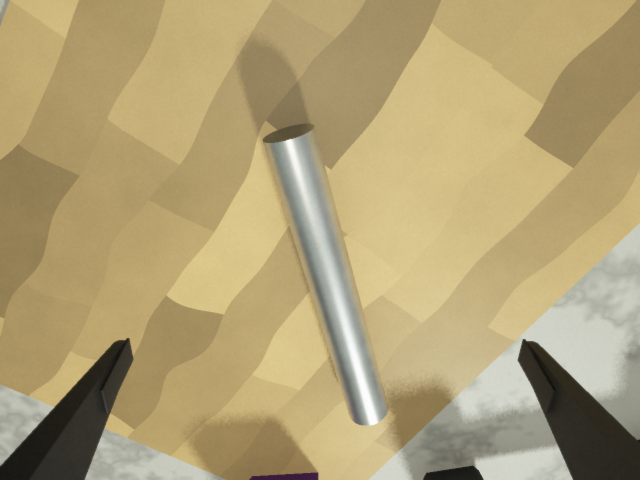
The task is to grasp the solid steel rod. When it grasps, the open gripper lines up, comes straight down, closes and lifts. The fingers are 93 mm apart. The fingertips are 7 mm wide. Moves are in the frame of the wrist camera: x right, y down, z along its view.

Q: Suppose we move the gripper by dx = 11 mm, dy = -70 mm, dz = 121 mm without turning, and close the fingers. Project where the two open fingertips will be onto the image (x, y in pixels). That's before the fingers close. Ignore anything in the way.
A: (249, 148) and (442, 150)

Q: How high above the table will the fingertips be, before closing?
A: 5 mm

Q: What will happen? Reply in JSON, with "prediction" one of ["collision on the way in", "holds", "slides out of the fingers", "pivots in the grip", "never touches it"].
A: {"prediction": "pivots in the grip"}
